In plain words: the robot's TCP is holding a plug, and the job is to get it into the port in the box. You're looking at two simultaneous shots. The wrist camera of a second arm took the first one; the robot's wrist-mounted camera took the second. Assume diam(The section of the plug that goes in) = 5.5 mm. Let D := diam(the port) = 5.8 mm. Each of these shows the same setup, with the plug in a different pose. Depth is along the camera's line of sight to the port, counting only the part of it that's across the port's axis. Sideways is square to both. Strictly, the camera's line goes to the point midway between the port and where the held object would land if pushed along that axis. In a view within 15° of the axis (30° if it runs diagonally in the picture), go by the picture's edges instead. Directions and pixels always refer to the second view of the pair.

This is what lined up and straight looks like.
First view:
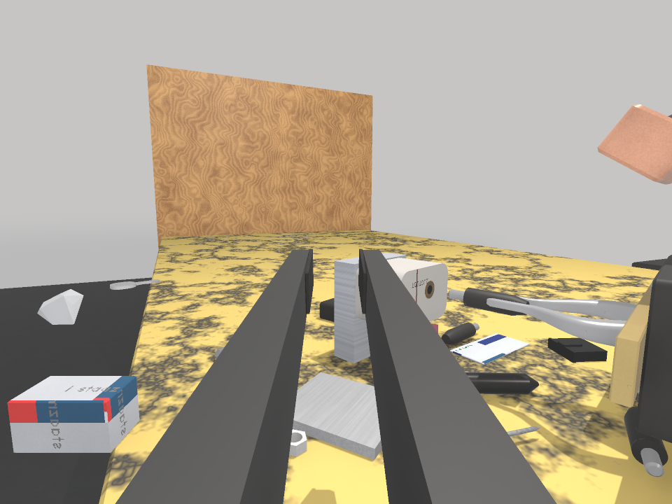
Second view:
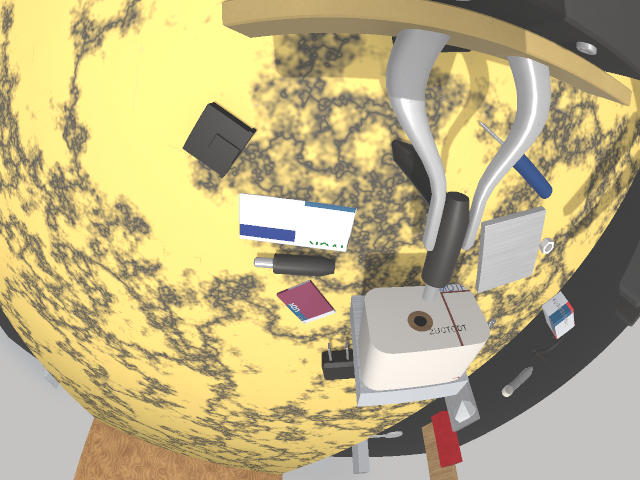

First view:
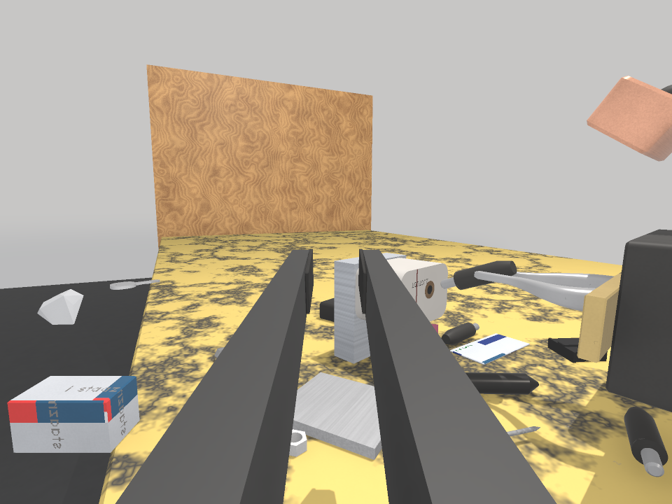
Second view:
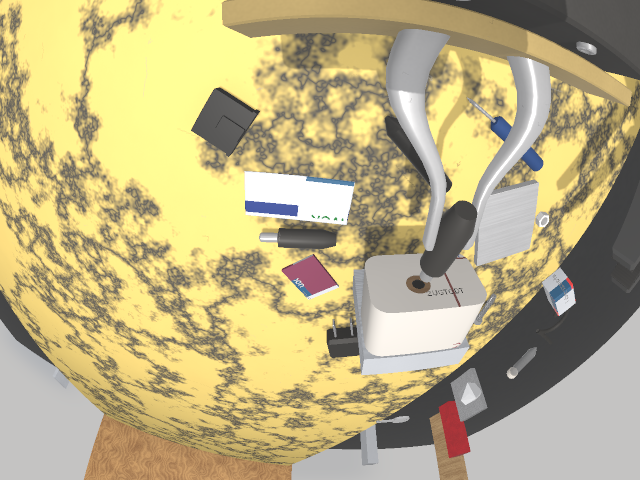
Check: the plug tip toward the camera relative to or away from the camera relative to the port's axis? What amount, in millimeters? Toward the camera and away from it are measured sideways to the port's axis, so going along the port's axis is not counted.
4.0 mm toward
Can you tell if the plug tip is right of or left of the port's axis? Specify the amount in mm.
2.1 mm right

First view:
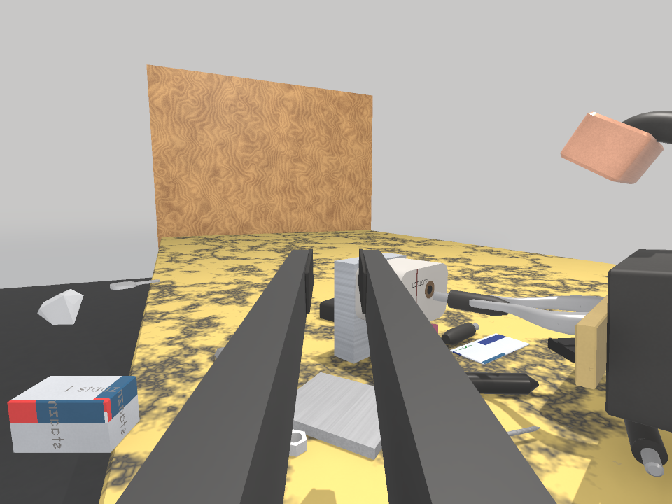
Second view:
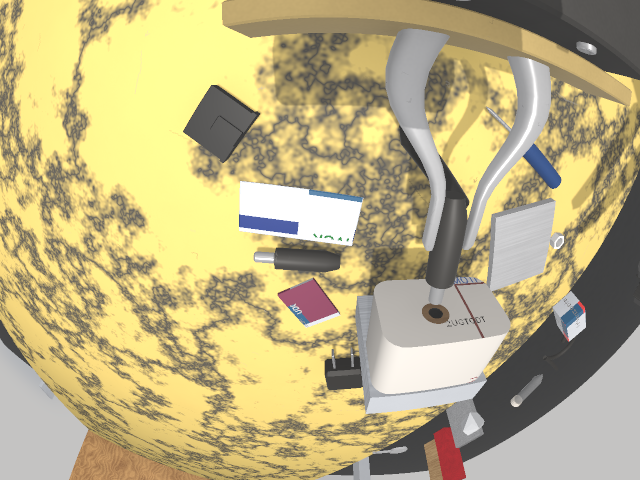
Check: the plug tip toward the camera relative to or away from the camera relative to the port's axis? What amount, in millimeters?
2.8 mm away
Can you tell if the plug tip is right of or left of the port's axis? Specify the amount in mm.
1.8 mm left
